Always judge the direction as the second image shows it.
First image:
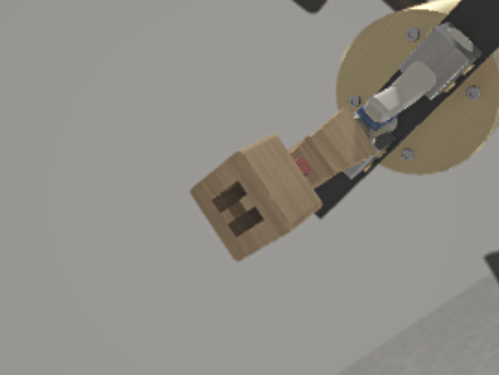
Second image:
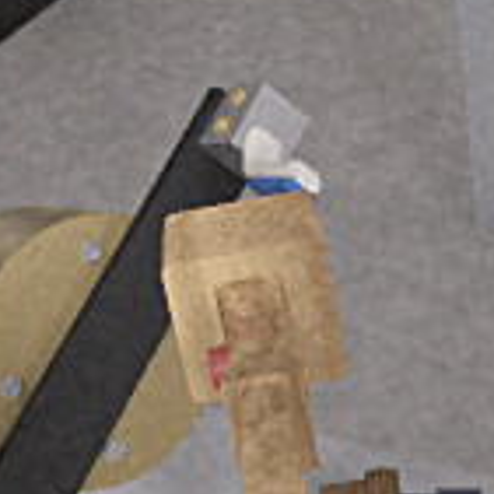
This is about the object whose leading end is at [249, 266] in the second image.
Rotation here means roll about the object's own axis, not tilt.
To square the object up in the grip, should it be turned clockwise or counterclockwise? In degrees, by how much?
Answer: Clockwise, 12°
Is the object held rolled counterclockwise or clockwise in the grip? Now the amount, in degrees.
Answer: Counterclockwise, 12°
